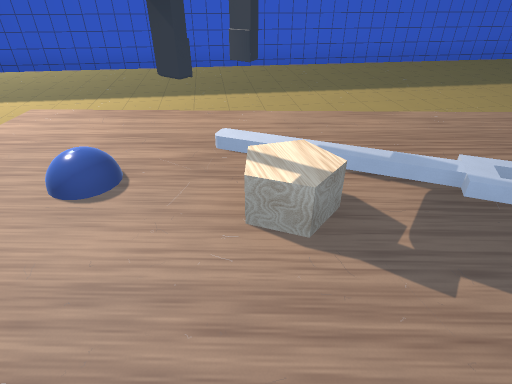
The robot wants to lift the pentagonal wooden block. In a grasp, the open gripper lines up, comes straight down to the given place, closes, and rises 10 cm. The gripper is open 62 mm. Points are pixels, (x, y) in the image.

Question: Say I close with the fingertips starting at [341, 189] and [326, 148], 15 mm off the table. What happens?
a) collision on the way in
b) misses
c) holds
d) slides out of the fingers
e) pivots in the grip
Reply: a
